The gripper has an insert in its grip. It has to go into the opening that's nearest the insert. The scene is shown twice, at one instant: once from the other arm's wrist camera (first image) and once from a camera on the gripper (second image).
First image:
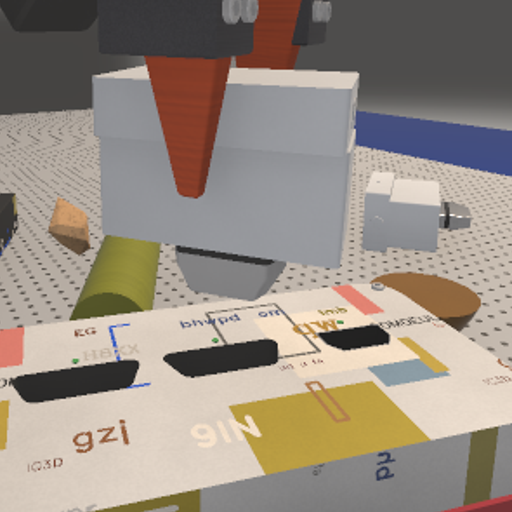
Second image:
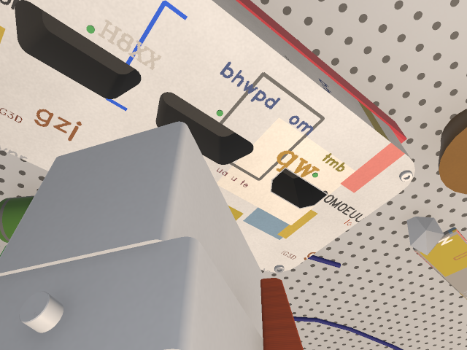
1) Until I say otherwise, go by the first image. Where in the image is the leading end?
[224, 290]
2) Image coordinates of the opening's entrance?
[225, 358]
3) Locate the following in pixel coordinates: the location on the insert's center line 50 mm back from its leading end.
[230, 101]
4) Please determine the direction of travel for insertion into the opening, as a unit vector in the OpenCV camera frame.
[0.02, 0.98, 0.21]
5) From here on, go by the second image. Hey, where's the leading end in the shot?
[186, 183]
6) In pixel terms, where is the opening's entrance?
[202, 134]
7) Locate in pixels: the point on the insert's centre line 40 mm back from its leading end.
[166, 330]
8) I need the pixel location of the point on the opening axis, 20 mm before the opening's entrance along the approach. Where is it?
[198, 174]
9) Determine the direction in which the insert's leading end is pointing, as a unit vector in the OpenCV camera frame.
[0.00, -0.67, 0.74]
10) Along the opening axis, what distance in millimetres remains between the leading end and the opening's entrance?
21.9 mm
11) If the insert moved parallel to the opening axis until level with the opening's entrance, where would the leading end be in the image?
[192, 138]
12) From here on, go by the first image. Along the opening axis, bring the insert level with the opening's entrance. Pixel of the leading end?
[224, 365]
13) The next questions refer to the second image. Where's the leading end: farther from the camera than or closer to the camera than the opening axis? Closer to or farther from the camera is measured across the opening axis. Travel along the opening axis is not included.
farther
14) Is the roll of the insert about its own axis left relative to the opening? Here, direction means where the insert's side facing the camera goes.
no
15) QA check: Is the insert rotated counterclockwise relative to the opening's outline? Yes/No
No
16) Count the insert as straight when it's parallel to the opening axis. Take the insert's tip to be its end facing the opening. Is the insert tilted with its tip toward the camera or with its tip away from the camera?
It's tilted 3° with its tip toward the camera.
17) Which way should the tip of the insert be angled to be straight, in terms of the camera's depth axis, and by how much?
Away from the camera, 3°
